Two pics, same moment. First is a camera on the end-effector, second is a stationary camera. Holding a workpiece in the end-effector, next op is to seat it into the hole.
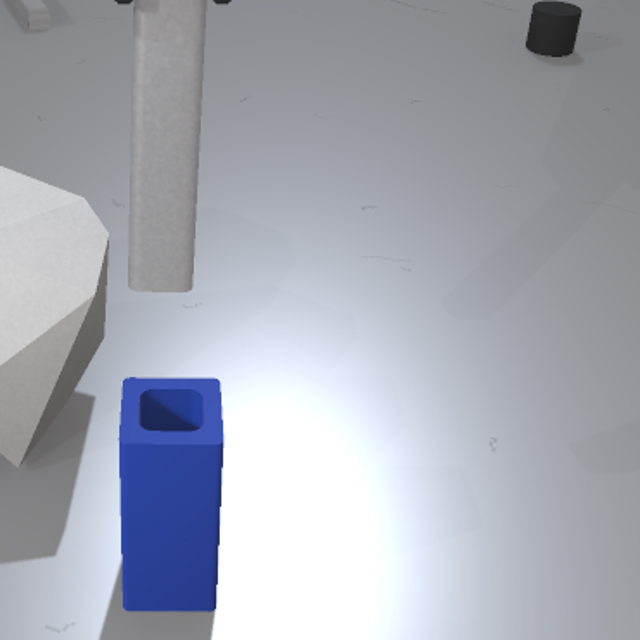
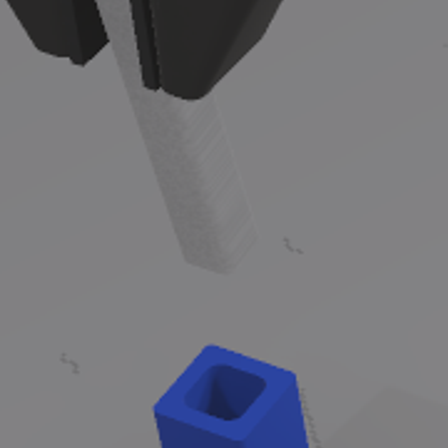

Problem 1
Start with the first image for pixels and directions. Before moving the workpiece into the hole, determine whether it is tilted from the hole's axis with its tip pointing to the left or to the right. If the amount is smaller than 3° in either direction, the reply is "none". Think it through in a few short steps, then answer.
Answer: Tip at (160,277)
30 mm back along its center line: (168,39)
If it were straight, that would be at (161,48)
The difference has a component of 7.4 px to the right
At about 8.97 px/mm, that's 7.4 / 8.97 = 0.8 mm
Its tail end leans asin(0.8 / 30) = 2° that way, so its tip points to the left
Answer: none

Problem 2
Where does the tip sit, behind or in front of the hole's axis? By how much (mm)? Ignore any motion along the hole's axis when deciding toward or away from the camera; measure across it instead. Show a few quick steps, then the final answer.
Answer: The first image: tip at (160,277), hole at (171,409)
The second image: tip at (221,247), hole at (224,392)
Let g be the gap along the axis, d the offset away from the first image's camera, and s the offset to the right in the first image
s ≈ -1.6 mm
In the first image it looks 16.2 mm out along the axis: 0.76 g + 0.64 d = 16.2
In the second image it looks 18.1 mm out along the axis: 0.73 g - 0.52 d + 0.44 s = 18.1
Solving: g = 23.7 mm, d = -2.9 mm
Answer: In front, 2.9 mm

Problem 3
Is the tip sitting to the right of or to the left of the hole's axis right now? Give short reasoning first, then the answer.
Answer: Tip at (160,277), hole at (171,409)
Gap along the axis ≈ 23.8 mm
Pushed straight in, it lands at (159,424)
Its miss has a component of 11.5 px to the left
Scale that way ≈ 7.27 px/mm
Offset = 11.5 / 7.27 = 1.6 mm
Answer: Left

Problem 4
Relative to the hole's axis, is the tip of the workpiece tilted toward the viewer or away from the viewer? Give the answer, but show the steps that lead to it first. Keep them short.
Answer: If it were straight, the workpiece would be seen about 57° from end-on
It's seen about 63° from end-on
Its tail end leans 63 - 57 = 6° away from the viewer, so its tip points toward the viewer
Answer: Toward
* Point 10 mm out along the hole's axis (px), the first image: (172,351)
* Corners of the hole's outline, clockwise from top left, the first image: (140,388), (202,389), (204,431), (138,430)
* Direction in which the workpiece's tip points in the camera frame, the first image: [-0.04, 0.92, 0.40]
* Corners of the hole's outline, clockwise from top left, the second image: (214,360), (272,380), (235,424), (177,403)
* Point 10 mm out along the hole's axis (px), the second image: (213,336)
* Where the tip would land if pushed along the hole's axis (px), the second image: (247,381)
